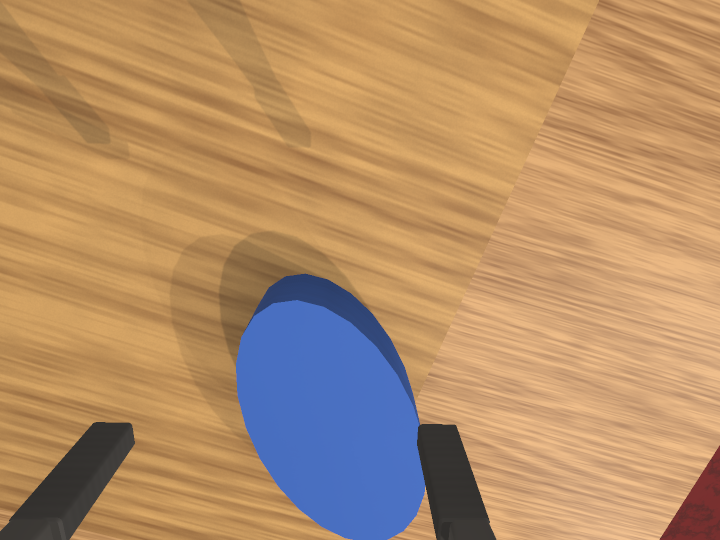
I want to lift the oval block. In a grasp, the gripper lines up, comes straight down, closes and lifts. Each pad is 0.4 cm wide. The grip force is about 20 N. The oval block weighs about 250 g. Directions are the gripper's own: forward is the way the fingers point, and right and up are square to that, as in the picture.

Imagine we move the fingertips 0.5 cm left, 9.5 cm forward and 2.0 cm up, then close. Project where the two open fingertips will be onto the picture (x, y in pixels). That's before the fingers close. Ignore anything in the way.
[214, 254] and [378, 257]

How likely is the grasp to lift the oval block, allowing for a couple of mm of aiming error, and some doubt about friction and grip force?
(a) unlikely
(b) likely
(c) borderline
a
